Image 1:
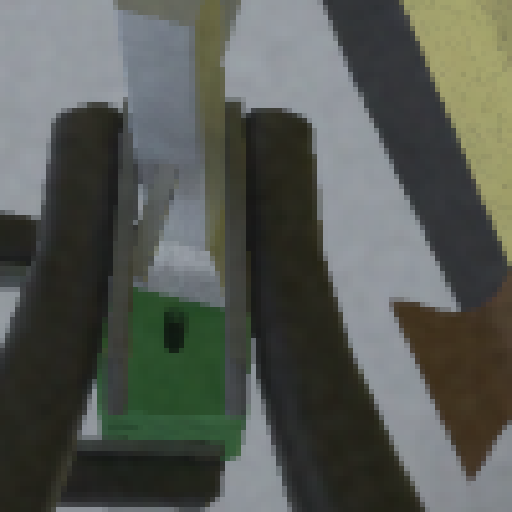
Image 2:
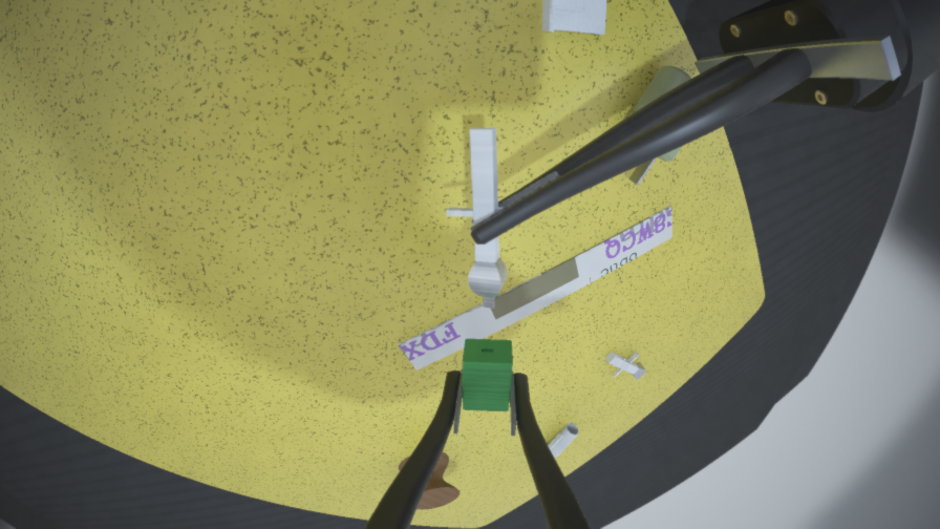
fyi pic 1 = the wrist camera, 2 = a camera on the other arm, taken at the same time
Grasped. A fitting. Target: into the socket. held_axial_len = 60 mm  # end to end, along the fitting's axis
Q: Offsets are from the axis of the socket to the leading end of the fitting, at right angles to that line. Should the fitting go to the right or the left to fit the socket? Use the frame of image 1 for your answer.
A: It should go to the left.

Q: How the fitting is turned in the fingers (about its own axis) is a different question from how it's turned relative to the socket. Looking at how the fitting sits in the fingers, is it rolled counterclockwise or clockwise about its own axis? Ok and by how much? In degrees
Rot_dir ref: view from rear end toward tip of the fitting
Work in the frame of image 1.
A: Can't tell exactly from this view: somewhere between 18° clockwise and 11° counterclockwise. I'd look again from closer, or from another side.

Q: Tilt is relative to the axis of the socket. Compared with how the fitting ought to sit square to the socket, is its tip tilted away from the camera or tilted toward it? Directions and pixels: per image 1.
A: Toward it

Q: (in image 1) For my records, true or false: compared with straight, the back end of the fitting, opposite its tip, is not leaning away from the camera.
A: False

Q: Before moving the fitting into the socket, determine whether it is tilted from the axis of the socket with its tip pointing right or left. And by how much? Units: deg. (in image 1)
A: right, 3°

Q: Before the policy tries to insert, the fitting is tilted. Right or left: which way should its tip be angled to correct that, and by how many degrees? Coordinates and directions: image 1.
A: Left, 3 degrees

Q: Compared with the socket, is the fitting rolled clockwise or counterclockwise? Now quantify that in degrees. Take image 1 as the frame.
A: Unclear from this view: somewhere between 34° clockwise and 5° clockwise. A closer look or another angle would help.

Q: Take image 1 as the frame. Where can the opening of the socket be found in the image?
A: (174, 330)

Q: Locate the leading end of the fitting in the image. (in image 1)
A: (194, 280)

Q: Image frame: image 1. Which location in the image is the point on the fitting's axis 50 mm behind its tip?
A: (173, 43)

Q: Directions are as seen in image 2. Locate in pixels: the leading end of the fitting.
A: (488, 306)

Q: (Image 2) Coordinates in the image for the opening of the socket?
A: (488, 350)

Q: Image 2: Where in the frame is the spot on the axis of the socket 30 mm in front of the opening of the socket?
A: (490, 275)

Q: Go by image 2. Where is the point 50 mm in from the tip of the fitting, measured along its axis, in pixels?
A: (484, 162)

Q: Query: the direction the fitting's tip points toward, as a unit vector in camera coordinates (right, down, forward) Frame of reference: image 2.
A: [0.05, 0.91, 0.41]

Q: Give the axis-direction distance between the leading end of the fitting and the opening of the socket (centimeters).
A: 1.7 cm

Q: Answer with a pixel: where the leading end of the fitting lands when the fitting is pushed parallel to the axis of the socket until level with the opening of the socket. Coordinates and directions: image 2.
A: (487, 347)

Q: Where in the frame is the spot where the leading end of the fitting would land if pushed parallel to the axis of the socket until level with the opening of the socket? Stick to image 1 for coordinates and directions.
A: (192, 327)

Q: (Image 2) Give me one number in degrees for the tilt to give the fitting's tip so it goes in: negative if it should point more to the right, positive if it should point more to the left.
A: +3°

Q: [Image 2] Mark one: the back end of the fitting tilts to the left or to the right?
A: left

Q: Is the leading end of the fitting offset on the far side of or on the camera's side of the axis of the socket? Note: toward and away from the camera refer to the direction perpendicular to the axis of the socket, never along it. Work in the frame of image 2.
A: far side
